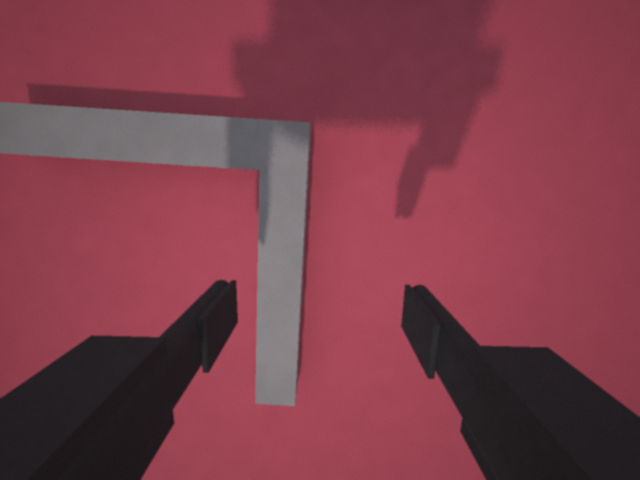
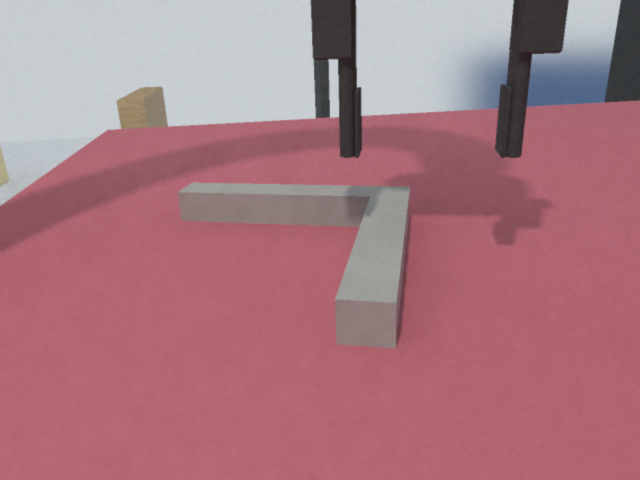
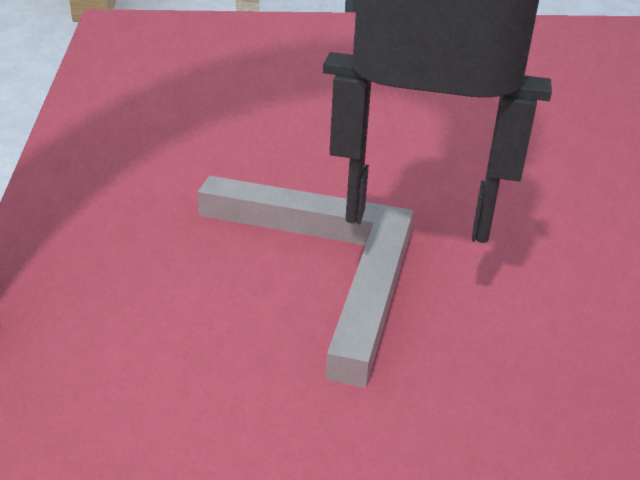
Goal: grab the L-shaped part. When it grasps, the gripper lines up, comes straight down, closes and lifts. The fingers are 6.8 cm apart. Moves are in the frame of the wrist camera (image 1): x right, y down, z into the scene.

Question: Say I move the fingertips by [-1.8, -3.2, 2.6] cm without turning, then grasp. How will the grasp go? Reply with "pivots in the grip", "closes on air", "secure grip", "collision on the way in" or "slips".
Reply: closes on air

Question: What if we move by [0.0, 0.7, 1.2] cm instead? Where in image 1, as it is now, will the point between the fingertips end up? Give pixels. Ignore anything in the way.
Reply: [319, 313]

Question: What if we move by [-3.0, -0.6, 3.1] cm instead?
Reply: [261, 278]

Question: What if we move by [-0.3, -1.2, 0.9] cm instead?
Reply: [312, 272]

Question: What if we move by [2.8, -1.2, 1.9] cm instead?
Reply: [378, 269]

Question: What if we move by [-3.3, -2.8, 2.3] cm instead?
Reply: [253, 236]

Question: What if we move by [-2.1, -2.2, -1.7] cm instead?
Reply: [260, 250]

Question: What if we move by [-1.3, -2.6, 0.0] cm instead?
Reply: [288, 240]
